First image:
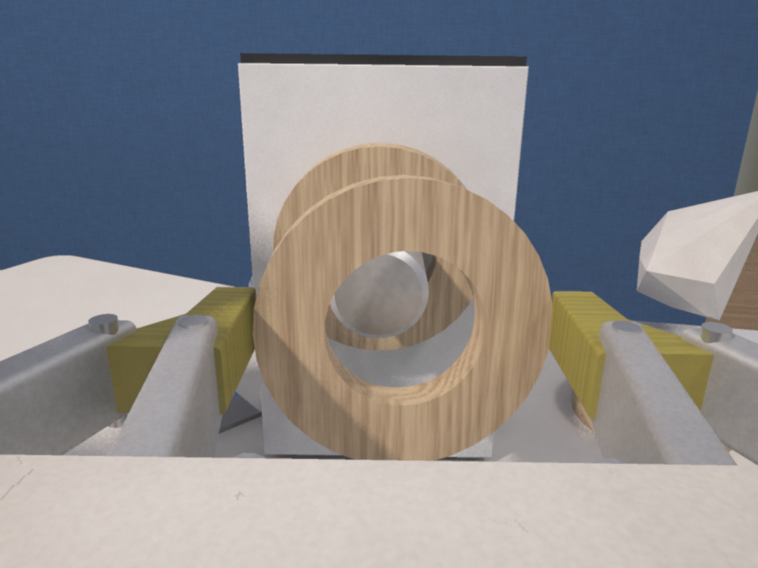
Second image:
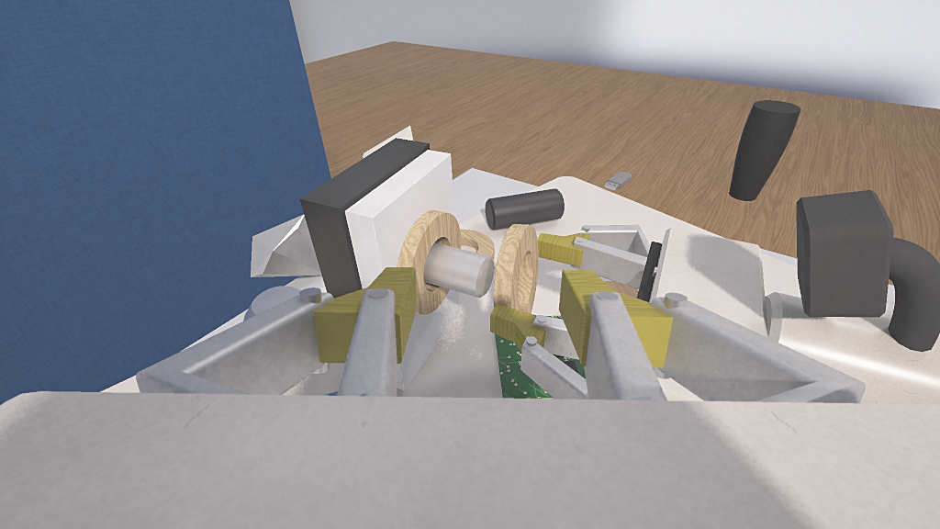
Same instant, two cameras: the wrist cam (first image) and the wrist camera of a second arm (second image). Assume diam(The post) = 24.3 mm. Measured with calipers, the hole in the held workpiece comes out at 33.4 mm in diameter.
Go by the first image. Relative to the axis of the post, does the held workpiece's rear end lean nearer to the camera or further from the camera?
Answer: nearer
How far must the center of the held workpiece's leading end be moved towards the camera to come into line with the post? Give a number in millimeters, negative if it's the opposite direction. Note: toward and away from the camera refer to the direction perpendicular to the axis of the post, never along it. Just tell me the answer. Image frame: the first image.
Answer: 0.6
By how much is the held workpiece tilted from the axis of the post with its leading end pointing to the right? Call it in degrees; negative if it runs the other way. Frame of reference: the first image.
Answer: -6
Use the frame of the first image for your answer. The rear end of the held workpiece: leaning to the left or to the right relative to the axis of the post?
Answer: right
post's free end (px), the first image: (378, 295)
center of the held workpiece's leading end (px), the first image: (400, 317)
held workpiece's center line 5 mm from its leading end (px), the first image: (403, 324)
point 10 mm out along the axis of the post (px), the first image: (377, 311)
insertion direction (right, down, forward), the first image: [0.01, -0.35, 0.94]
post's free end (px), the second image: (487, 277)
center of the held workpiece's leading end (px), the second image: (510, 278)
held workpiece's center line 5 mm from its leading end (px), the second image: (519, 279)
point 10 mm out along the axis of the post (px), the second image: (503, 282)
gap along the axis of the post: 12.1 mm
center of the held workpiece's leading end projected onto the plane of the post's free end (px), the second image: (490, 273)
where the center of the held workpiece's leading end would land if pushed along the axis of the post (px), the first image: (399, 297)
